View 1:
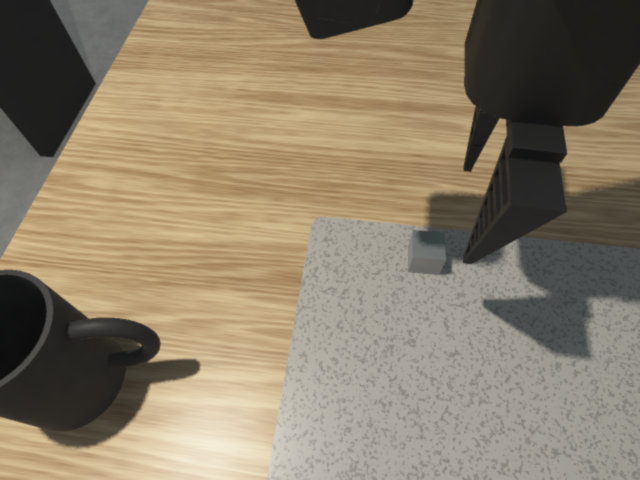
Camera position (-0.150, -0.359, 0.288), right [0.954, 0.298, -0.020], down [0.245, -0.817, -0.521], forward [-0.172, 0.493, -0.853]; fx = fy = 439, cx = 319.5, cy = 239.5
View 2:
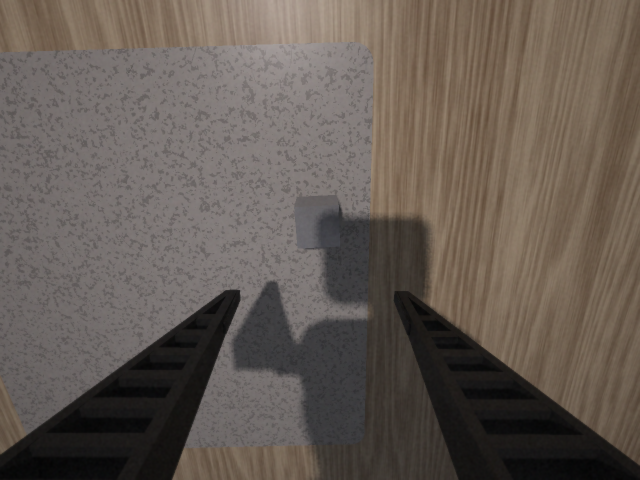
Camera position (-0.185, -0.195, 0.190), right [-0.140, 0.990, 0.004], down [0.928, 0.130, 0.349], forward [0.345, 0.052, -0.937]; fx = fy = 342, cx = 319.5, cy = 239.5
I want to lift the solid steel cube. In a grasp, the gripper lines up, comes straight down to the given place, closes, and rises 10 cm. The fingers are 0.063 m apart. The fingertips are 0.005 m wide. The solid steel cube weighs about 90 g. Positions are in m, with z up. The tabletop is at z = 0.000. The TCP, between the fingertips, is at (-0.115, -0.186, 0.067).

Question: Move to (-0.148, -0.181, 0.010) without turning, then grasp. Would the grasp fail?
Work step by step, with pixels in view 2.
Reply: Open fingertips: (275, 189) and (393, 190)
Their height above the table: 0.010 m
Way in: clear.
Between the pads: nothing. They close 0.003 m to the side of it.
Answer: Yes.
